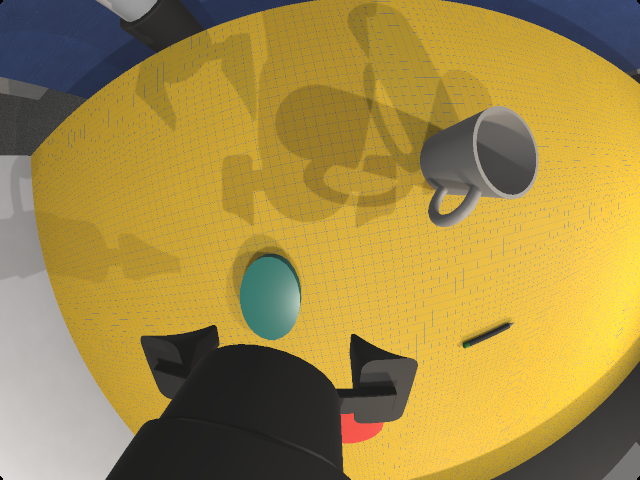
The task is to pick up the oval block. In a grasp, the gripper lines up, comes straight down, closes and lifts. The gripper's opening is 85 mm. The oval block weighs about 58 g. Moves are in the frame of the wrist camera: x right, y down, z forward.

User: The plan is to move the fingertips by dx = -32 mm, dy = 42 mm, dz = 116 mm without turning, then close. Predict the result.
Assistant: It slips out as the fingers close.

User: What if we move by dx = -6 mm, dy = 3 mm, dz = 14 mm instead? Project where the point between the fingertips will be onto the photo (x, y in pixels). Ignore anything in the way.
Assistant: (275, 336)

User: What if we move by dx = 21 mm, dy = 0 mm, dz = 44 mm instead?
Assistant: (315, 320)

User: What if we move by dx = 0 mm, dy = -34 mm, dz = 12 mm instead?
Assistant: (282, 285)

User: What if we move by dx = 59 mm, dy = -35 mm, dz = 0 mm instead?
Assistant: (379, 286)

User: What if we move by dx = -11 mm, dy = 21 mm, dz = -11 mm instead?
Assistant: (262, 377)

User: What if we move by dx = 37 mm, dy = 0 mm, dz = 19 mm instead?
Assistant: (338, 331)

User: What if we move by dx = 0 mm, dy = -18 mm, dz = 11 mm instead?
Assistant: (282, 309)

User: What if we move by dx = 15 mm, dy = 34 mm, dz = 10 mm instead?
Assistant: (306, 380)
